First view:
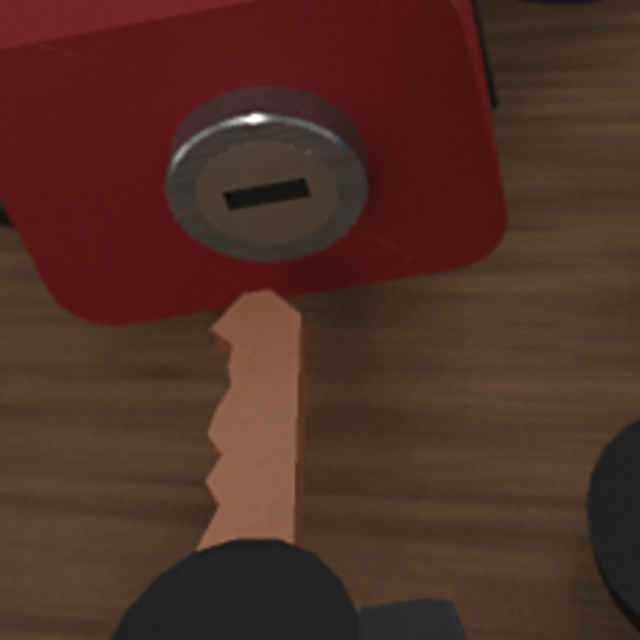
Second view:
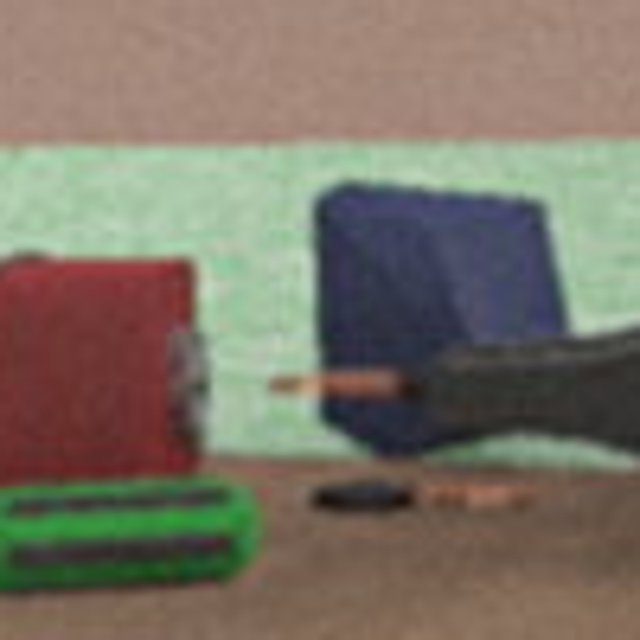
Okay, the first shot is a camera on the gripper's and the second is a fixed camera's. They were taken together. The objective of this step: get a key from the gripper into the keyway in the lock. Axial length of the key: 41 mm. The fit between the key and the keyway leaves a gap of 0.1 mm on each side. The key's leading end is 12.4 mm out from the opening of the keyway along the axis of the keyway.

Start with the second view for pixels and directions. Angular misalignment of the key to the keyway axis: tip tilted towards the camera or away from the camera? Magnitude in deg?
0.0°
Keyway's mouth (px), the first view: [266, 194]
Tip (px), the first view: [259, 301]
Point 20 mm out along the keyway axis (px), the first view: [254, 379]
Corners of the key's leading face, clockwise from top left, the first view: [242, 294], [269, 289], [276, 307], [250, 312]
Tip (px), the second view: [271, 385]
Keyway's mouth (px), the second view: [200, 385]
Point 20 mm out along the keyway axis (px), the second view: [314, 386]
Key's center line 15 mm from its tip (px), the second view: [357, 385]
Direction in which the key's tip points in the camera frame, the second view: [-0.98, -0.05, 0.19]
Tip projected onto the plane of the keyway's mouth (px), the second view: [200, 384]
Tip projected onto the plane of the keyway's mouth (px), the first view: [267, 193]
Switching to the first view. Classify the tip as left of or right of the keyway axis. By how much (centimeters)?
0.00 cm
